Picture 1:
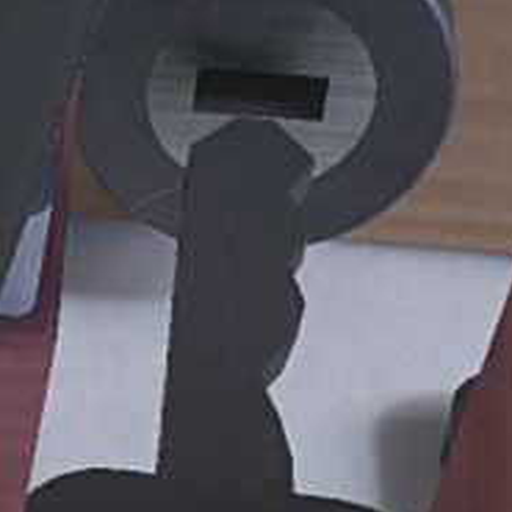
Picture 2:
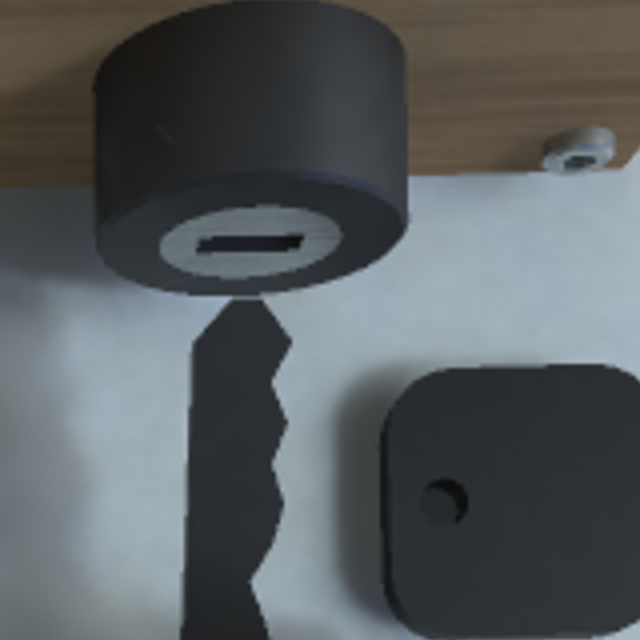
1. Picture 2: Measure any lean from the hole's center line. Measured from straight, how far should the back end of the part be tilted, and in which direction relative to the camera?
12°, toward the camera
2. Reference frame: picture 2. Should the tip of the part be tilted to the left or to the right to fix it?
The tip should be tilted to the left.
